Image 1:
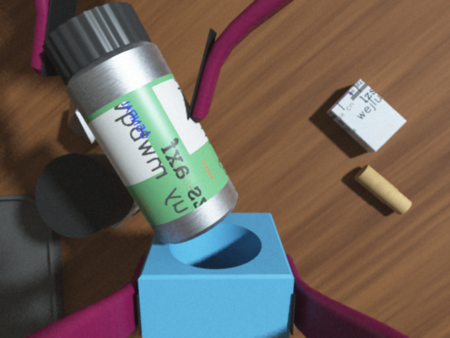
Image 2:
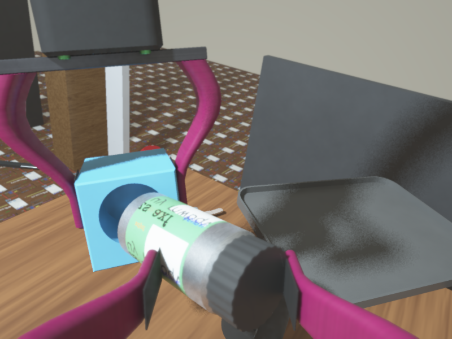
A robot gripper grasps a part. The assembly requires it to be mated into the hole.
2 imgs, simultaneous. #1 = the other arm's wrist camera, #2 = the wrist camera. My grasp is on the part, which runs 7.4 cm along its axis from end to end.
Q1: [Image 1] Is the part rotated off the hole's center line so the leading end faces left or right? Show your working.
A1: Leading end at (200, 219)
50 mm back along its center line: (128, 96)
If it were straight, that would be at (199, 78)
The difference has a component of 72.4 px left
At about 3.06 px/mm, that's 72.4 / 3.06 = 23.7 mm
Its back end leans asin(23.7 / 50) = 28° that way, so its leading end points right
Answer: right

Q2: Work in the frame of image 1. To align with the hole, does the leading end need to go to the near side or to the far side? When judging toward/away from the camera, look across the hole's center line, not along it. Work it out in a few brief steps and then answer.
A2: Image 1: leading end at (200, 219), hole at (215, 243)
Image 2: leading end at (146, 223), hole at (133, 214)
Let g be the gap along the axis, d the offset away from image 1's camera, and s the offset to the right in image 1
s ≈ -5.3 mm
In image 1 it looks 8.4 mm out along the axis: 0.87 g + 0.49 d + 0.01 s = 8.4
In image 2 it looks 4.9 mm out along the axis: 0.38 g + 0.92 d + 0.09 s = 4.9
Solving: g = 8.4 mm, d = 2.4 mm
Answer: near side

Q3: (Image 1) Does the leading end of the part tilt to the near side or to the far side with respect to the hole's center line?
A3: near side

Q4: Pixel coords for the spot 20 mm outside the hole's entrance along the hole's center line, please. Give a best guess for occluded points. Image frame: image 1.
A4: (215, 192)

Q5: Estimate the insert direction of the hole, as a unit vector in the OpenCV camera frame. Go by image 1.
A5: [-0.01, 0.96, 0.29]

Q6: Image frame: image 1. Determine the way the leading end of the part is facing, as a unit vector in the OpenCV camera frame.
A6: [0.47, 0.86, 0.22]

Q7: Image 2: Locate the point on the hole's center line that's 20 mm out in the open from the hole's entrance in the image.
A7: (135, 231)

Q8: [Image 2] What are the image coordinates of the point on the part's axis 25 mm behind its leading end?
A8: (177, 240)

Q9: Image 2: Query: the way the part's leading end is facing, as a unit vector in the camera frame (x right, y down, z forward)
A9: [-0.70, -0.20, 0.68]

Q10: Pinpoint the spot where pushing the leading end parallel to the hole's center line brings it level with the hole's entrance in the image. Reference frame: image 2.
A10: (145, 217)

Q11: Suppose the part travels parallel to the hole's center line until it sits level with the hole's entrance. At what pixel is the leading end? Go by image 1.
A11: (201, 240)

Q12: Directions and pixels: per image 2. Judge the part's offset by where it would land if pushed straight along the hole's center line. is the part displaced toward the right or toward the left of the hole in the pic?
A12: toward the right

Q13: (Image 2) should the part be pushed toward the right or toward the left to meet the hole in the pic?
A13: toward the left
